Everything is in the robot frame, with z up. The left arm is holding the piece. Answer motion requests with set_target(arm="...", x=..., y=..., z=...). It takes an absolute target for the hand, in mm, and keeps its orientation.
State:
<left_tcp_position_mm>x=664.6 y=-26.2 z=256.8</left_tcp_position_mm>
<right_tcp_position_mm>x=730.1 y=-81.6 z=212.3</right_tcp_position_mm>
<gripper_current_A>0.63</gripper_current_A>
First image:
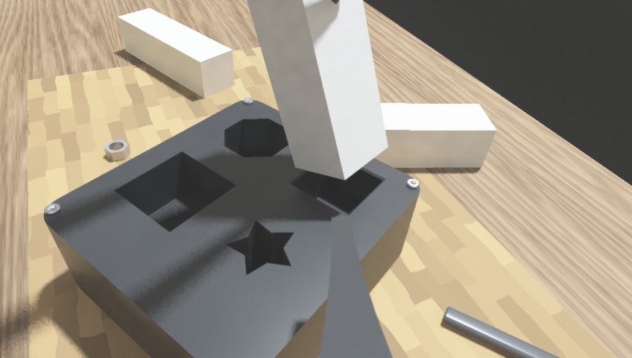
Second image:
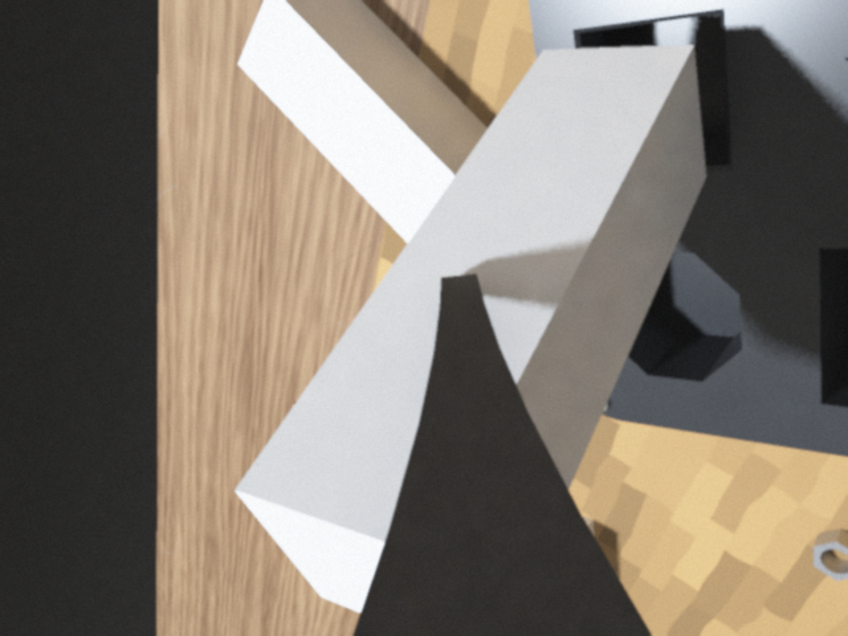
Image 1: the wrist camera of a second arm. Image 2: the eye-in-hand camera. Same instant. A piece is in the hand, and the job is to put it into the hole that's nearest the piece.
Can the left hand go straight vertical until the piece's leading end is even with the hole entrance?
set_target(arm="left", x=664.6, y=-26.2, z=241.9)
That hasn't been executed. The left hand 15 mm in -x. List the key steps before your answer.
Now at x=664.6 y=-26.2 z=256.8
Move by x=-15.0 y=0.0 z=0.0
x: 664.6 - 15.0 = 649.6
y: -26.2 + 0.0 = -26.2
z: 256.8 + 0.0 = 256.8
Answer: set_target(arm="left", x=649.6, y=-26.2, z=256.8)
